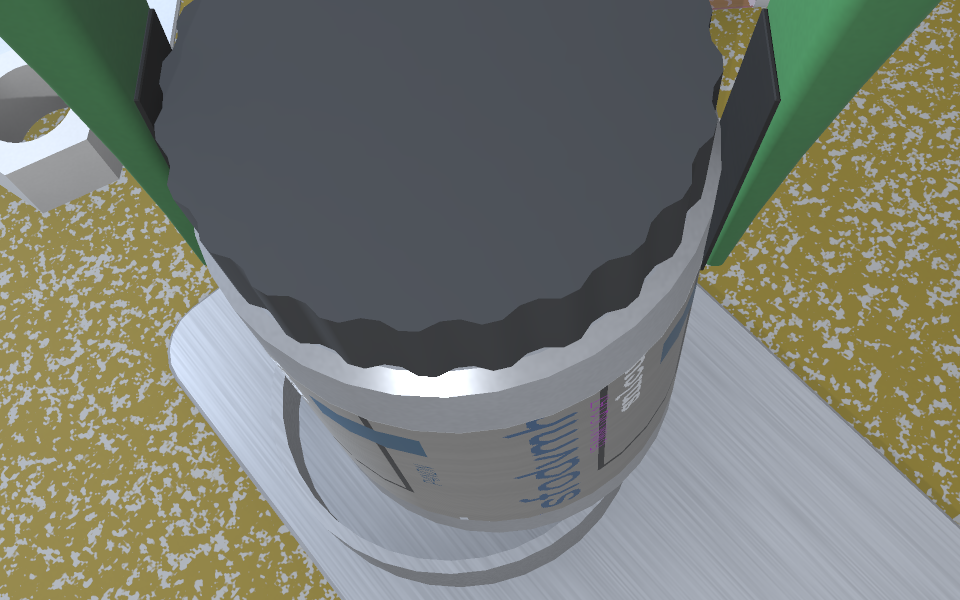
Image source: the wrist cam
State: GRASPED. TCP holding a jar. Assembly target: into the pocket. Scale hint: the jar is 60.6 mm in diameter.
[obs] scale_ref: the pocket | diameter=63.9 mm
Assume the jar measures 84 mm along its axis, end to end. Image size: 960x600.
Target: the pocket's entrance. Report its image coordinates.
(453, 383)
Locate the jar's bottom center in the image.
(498, 361)
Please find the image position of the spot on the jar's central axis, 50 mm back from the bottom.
(468, 226)
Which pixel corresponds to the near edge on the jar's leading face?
(545, 515)
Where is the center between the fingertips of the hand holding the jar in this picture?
(463, 232)
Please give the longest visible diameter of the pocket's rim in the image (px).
348 px
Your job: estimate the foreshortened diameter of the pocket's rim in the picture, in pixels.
325 px
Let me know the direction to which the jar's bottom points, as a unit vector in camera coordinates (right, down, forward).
[0.10, 0.41, 0.91]
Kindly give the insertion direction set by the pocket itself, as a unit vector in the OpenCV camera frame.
[0.10, 0.41, 0.91]
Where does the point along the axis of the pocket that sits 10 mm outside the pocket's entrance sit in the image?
(446, 364)
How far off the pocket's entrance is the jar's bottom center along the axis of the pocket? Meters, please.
0.0083 m
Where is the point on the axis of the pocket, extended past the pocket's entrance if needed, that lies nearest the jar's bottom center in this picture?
(447, 367)
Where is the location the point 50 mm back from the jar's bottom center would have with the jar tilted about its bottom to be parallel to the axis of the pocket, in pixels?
(468, 226)
